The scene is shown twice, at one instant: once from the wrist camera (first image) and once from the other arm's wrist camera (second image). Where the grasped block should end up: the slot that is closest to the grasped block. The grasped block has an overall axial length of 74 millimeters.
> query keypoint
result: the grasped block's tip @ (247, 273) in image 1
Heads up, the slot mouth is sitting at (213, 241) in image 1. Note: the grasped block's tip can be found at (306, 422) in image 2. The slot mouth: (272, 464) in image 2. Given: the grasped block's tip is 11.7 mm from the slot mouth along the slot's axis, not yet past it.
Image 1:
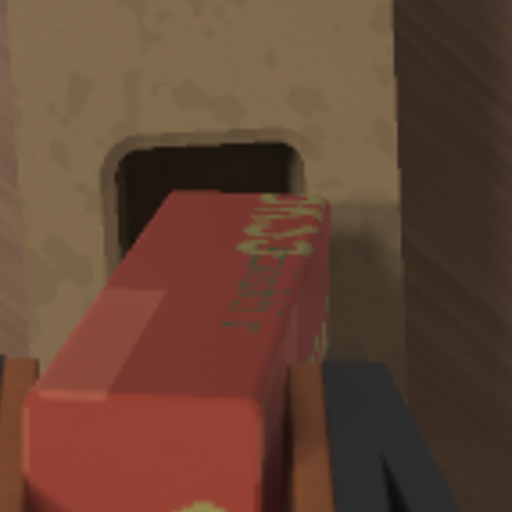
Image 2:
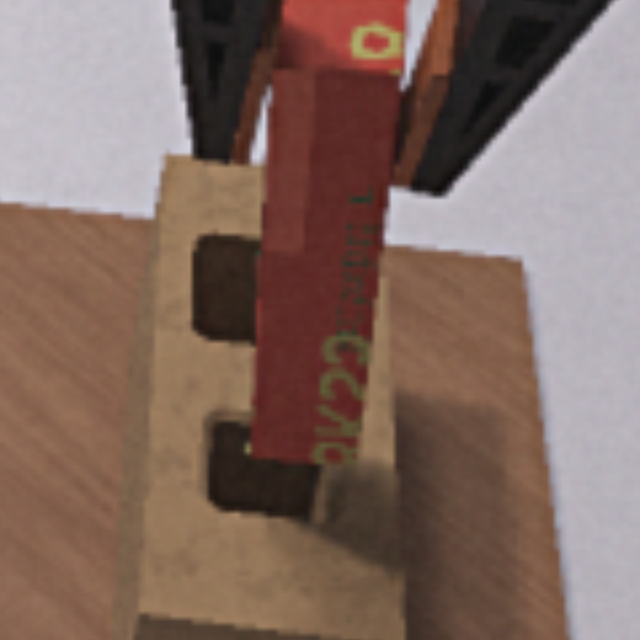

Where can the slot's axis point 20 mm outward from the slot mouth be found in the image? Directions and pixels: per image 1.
(217, 262)
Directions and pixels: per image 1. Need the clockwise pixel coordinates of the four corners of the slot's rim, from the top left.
(113, 150), (304, 140), (312, 330), (124, 340)
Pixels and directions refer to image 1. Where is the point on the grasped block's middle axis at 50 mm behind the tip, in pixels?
(184, 414)
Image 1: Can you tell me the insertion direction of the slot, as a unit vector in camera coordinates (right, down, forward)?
[-0.03, -0.17, 0.98]
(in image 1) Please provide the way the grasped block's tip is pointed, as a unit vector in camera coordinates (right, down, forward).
[0.10, -0.26, 0.96]
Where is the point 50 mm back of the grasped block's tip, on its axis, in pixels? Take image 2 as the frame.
(328, 172)
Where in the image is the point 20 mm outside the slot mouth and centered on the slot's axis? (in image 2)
(297, 369)
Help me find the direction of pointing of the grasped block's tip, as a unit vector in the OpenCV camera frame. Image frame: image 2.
[0.12, 0.63, 0.77]
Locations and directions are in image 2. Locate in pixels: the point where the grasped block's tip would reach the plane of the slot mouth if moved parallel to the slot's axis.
(291, 476)
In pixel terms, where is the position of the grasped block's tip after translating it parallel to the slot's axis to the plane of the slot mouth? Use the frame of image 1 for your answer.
(243, 260)
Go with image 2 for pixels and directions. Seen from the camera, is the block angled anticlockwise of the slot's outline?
No
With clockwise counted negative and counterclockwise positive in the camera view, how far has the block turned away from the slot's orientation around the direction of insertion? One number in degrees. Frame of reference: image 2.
-4°
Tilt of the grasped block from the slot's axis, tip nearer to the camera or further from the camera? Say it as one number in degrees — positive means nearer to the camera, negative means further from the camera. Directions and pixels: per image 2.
-6
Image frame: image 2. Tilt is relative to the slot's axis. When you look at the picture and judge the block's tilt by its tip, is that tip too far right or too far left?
The tip is too far right.
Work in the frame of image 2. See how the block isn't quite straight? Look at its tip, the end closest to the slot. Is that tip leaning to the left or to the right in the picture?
Right
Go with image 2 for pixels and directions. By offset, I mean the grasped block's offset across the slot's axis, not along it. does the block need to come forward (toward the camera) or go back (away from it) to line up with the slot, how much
back, 1.5 mm
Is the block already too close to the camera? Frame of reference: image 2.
Yes
